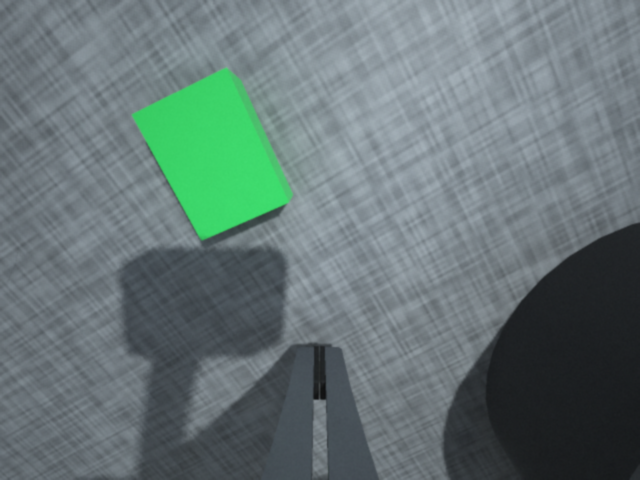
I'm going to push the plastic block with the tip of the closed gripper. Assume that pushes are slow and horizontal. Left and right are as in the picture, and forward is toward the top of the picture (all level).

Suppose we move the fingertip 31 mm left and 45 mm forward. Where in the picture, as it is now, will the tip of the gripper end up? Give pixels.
(207, 212)

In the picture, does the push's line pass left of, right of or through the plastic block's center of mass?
Left of it

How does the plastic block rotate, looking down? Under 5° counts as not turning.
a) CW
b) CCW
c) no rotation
a

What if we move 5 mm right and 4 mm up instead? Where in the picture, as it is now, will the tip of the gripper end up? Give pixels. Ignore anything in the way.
(337, 362)

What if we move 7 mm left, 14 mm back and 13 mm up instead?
(296, 425)

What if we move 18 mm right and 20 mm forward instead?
(380, 294)
